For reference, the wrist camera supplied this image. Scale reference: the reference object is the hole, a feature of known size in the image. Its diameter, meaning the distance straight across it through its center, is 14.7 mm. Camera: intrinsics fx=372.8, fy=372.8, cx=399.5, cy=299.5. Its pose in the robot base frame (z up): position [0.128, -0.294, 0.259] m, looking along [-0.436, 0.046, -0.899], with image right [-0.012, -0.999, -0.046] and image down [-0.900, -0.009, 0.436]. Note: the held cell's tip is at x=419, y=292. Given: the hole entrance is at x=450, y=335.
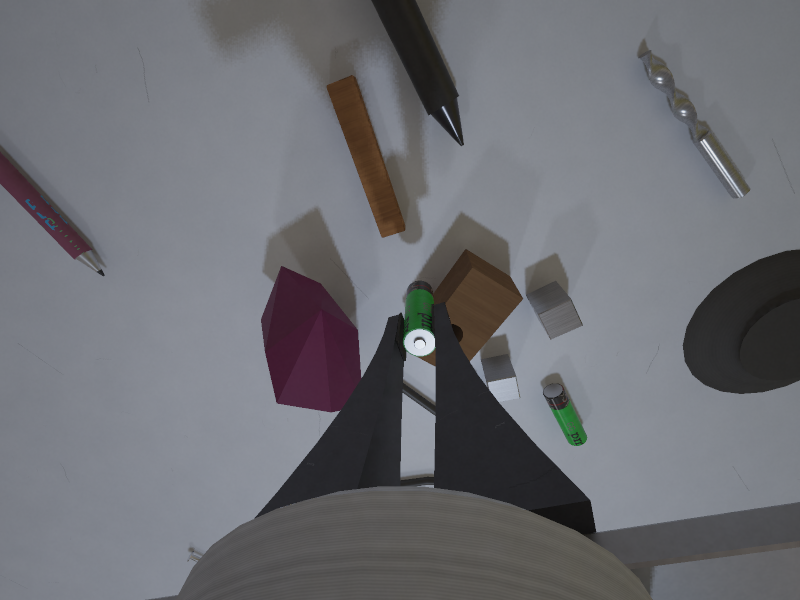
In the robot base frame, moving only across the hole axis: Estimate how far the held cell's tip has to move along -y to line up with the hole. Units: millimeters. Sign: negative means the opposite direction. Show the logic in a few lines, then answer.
Move right ≈ 14.8 mm, along [0.10, -0.99, 0.00]
Move farther from the camera ≈ 29.2 mm, along [-0.99, -0.10, 0.00]
y: 14.8 × -0.99 + 29.2 × -0.1 = -17.6 mm
Answer: 17.6
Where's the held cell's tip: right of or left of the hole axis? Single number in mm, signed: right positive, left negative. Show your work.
Tip at x=419, y=292, hole at x=450, y=335
Gap along the axis ≈ 2.1 mm
Pushed straight in, it lands at x=419, y=290
Its miss has a component of 26.7 px left
Scale that way ≈ 1.81 px/mm
Offset = 26.7 / 1.81 = 14.8 mm
Answer: -14.8
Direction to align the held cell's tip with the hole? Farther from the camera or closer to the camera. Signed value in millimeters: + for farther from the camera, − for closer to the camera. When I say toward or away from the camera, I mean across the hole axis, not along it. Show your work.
Tip at x=419, y=292, hole at x=450, y=335
Gap along the axis ≈ 2.1 mm
Pushed straight in, it lands at x=419, y=290
Its miss has a component of 46.4 px closer to the camera
Scale that way ≈ 1.59 px/mm
Offset = 46.4 / 1.59 = 29.2 mm
Answer: 29.2
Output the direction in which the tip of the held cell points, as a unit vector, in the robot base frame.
[0.00, 0.00, -1.00]
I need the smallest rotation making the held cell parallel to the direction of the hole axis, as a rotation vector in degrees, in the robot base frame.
[0, 0, 0]
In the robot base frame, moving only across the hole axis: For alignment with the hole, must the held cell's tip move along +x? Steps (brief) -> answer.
Move right ≈ 14.8 mm, along [0.10, -0.99, 0.00]
Move farther from the camera ≈ 29.2 mm, along [-0.99, -0.10, 0.00]
x: 14.8 × 0.1 + 29.2 × -0.99 = -27.4 mm
Answer: no
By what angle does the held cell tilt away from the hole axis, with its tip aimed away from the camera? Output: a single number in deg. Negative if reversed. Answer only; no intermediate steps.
0
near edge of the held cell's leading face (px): x=418, y=280
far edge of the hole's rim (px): x=450, y=345
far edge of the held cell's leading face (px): x=420, y=304
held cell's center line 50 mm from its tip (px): x=419, y=342
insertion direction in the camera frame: [0.05, -0.44, 0.90]
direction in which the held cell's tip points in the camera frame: [0.05, -0.44, 0.90]
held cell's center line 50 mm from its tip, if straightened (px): x=419, y=342
